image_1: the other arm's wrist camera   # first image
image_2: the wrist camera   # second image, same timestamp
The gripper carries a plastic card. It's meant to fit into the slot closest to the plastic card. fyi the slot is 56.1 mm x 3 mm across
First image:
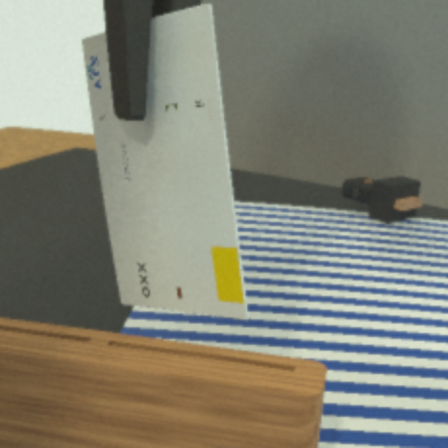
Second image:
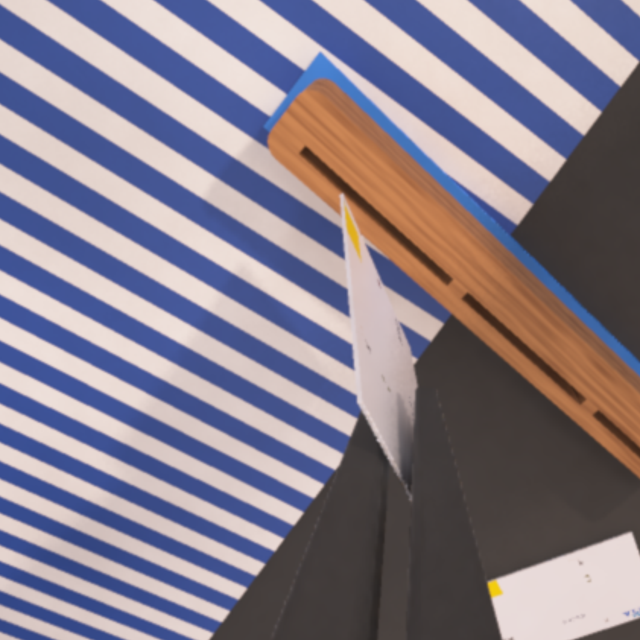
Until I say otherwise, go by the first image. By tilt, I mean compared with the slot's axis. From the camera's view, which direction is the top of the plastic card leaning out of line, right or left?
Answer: Left

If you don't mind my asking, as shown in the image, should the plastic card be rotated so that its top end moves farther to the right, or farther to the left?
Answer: Its top end should move 10° farther to the right.

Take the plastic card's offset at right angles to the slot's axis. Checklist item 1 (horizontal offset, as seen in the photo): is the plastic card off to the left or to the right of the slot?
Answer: Left

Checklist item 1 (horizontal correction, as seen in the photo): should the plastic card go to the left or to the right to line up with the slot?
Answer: Right

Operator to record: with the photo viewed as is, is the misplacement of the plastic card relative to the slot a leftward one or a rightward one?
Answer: Leftward

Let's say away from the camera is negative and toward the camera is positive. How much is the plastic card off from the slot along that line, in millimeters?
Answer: -13.4 mm

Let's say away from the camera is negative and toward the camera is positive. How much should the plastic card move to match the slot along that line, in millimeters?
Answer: +13.4 mm

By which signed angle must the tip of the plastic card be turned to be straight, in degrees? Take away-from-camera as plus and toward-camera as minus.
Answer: +8°

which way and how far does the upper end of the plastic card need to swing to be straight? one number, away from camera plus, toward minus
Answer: -8°

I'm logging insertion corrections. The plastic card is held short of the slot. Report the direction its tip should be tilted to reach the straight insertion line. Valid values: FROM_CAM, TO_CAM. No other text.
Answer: FROM_CAM
